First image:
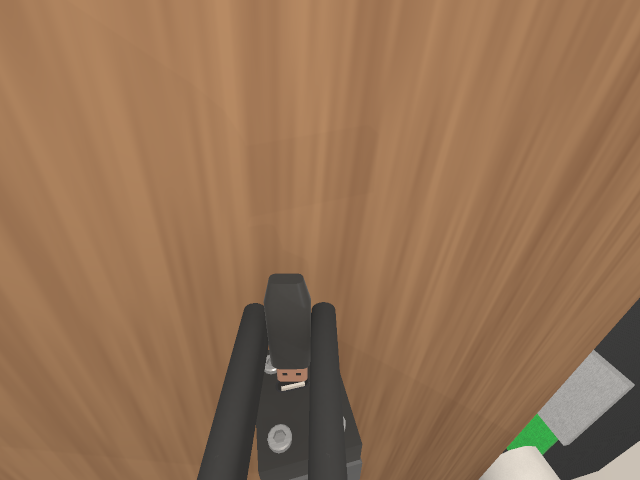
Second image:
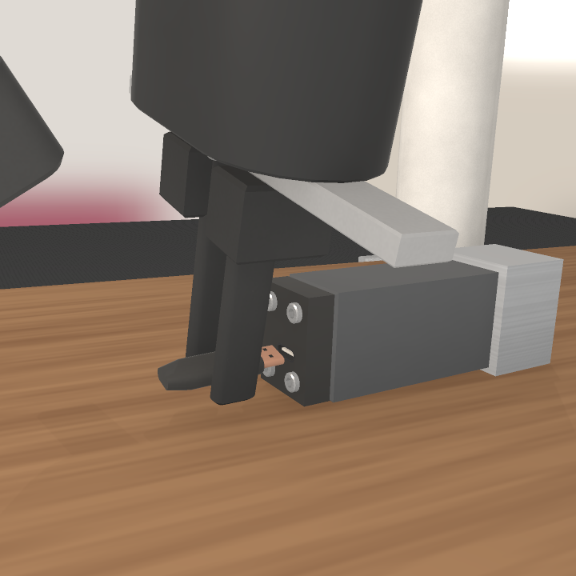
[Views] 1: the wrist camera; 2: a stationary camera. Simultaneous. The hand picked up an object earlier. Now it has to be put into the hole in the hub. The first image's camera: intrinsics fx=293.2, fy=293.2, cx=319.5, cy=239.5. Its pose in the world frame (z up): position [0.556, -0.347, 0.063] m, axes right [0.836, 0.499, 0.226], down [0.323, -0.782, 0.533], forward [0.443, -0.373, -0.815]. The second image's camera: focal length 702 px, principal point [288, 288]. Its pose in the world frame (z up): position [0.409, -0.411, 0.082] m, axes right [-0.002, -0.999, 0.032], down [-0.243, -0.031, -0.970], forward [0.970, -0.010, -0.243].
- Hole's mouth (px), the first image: [292, 383]
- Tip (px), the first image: [292, 377]
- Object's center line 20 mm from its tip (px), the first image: [289, 326]
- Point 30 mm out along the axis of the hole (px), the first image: [284, 308]
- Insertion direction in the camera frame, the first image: [0.01, 0.84, 0.55]
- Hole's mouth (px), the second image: [285, 352]
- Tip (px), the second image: [277, 354]
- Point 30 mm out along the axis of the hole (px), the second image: [188, 369]
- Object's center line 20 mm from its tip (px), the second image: [213, 368]
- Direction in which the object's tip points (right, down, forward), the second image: [0.87, -0.14, 0.48]
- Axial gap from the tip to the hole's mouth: 3 mm
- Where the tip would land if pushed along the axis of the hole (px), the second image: [285, 353]
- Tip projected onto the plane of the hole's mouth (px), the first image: [293, 382]

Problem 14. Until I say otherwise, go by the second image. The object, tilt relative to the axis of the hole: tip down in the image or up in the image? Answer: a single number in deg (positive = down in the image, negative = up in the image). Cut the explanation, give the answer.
-2

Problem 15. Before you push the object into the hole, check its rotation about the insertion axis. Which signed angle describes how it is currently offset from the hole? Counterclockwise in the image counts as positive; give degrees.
-13°

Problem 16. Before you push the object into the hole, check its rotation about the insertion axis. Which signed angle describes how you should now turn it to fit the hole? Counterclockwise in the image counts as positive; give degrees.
+13°

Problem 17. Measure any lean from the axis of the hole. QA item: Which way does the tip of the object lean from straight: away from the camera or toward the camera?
The tip leans 3° toward the camera.

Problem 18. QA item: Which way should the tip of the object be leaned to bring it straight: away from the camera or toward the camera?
The tip should be leaned 3° away from the camera.
